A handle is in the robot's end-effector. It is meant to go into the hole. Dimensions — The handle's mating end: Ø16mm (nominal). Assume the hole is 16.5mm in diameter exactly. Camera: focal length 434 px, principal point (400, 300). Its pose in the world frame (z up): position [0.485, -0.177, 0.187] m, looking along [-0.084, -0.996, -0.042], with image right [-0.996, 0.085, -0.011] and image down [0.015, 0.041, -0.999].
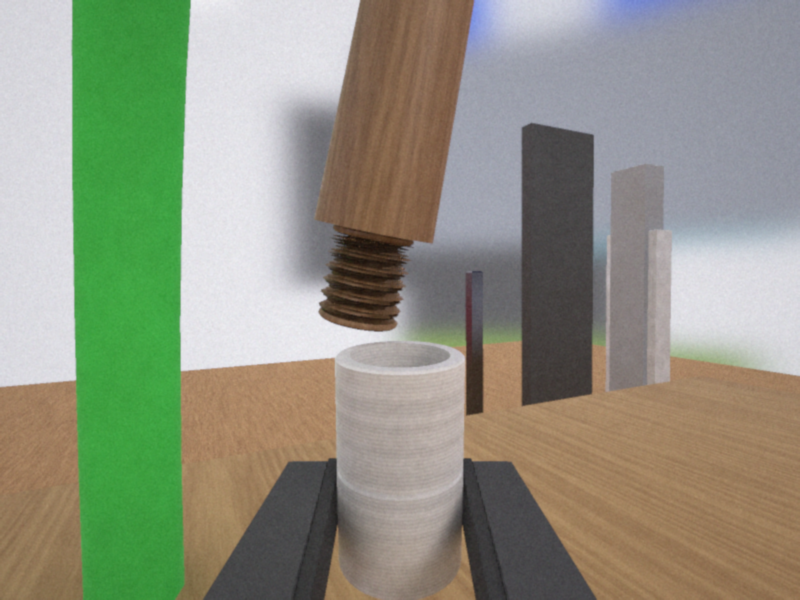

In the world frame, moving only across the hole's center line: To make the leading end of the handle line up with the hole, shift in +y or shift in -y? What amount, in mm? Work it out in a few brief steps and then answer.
Move right ≈ 7.5 mm, along [-1.00, 0.03, -0.01]
Move away from the camera ≈ -13.7 mm, along [-0.03, -1.00, 0.08]
y: 7.5 × 0.03 + -13.7 × -1.0 = 13.9 mm
=> +y, 13.9 mm

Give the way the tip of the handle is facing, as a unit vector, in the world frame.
[0.20, -0.14, -0.97]

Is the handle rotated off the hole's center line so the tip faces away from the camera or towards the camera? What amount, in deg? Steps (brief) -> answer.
If it were straight, the handle would be seen about 81° from end-on
It's seen about 77° from end-on
Its rear end leans 81 - 77 = 4° towards the camera, so its tip points away from the camera
=> Away, 4°

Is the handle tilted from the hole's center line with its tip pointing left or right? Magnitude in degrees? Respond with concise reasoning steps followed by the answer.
Tip at (357, 320)
50 mm back along its center line: (409, 46)
If it were straight, that would be at (354, 46)
The difference has a component of 55.0 px right
At about 5.63 px/mm, that's 55.0 / 5.63 = 9.8 mm
Its rear end leans asin(9.8 / 50) = 11° that way, so its tip points left
=> Left, 11°

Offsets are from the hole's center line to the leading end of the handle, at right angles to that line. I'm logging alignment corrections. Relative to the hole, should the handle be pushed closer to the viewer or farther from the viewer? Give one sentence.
It should be pushed closer to the viewer.

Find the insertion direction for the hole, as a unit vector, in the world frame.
[0.00, -0.08, -1.00]

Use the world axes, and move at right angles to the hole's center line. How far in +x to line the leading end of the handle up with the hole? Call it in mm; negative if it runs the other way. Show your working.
Move right ≈ 7.5 mm, along [-1.00, 0.03, -0.01]
Move away from the camera ≈ -13.7 mm, along [-0.03, -1.00, 0.08]
x: 7.5 × -1.0 + -13.7 × -0.03 = -7.1 mm
=> -7.1

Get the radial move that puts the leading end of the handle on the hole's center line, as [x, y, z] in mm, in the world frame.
[-7.1, 13.8, -1.1]
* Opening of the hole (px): (399, 353)
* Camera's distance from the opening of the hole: 7.2 cm
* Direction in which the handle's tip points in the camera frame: [-0.20, 0.97, 0.16]
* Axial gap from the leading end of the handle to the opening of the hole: 3.4 mm
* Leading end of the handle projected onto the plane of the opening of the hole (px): (357, 337)
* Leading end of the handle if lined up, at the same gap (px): (399, 333)
